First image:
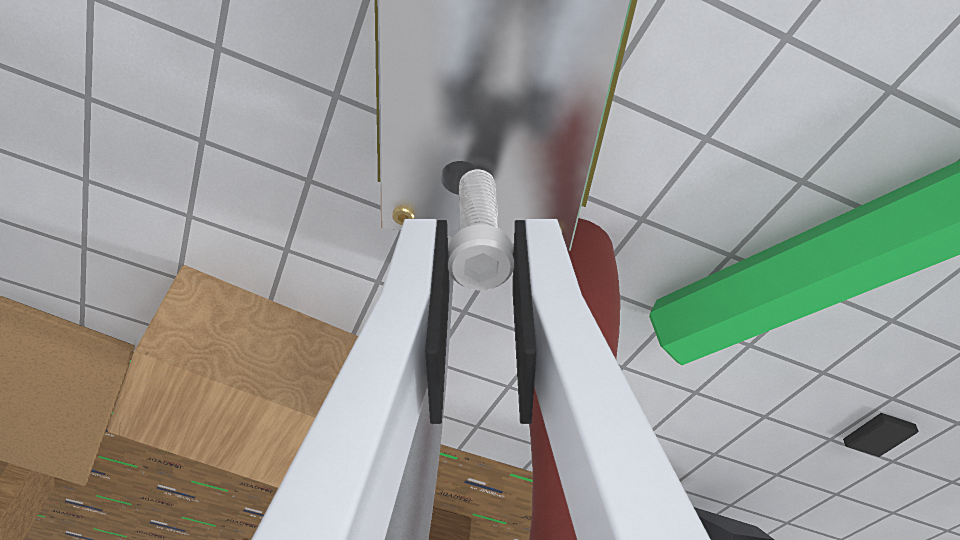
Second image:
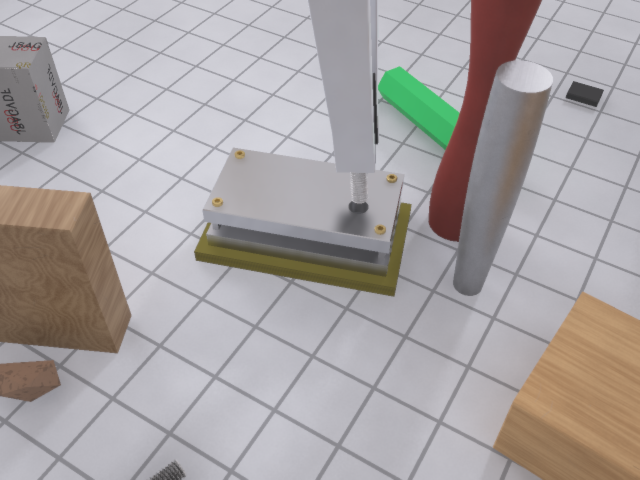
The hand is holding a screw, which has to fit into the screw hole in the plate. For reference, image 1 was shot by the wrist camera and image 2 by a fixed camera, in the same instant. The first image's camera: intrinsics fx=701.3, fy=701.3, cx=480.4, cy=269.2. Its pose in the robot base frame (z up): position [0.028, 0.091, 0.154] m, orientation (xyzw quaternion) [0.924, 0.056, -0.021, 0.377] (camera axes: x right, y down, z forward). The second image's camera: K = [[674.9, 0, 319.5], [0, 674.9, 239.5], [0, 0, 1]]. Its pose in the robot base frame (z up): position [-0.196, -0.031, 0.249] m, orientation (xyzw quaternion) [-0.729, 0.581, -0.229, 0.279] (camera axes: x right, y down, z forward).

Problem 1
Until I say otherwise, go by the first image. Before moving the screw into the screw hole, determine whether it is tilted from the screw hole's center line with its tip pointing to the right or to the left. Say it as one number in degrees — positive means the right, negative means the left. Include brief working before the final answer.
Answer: Tip at (477, 184)
20 mm back along its center line: (479, 240)
If it were straight, that would be at (468, 246)
The difference has a component of 10.2 px to the right
At about 5.12 px/mm, that's 10.2 / 5.12 = 2.0 mm
Its rear end leans asin(2.0 / 20) = 6° that way, so its tip points to the left
Answer: -6

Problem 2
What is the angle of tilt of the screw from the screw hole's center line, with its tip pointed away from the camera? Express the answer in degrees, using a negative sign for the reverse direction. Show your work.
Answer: If it were straight, the screw would be seen about 38° from end-on
It's seen about 33° from end-on
Its rear end leans 38 - 33 = 5° nearer to the camera, so its tip points further from the camera
Answer: 5

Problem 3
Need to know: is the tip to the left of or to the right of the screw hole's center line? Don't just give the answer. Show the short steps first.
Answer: Tip at (477, 184), screw hole at (461, 178)
Gap along the axis ≈ 1.6 mm
Pushed straight in, it lands at (477, 179)
Its miss has a component of 16.2 px to the right
Scale that way ≈ 4.58 px/mm
Offset = 16.2 / 4.58 = 3.5 mm
Answer: right
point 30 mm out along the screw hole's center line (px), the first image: (445, 274)
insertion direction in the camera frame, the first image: [0.08, -0.69, 0.71]
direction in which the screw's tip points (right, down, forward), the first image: [-0.03, -0.64, 0.77]
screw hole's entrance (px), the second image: (358, 206)
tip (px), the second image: (359, 198)
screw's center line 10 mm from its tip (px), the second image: (359, 181)
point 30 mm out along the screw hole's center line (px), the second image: (362, 156)
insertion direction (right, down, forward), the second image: [-0.01, 0.67, 0.74]
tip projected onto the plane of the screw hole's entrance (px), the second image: (359, 201)

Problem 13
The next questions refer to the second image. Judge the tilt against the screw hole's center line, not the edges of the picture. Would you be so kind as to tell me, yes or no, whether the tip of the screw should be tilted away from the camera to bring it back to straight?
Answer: Yes

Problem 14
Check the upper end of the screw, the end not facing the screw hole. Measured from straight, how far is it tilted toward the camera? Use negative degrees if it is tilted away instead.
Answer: -7°

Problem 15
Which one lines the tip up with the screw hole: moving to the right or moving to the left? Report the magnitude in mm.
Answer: 0.3 mm left
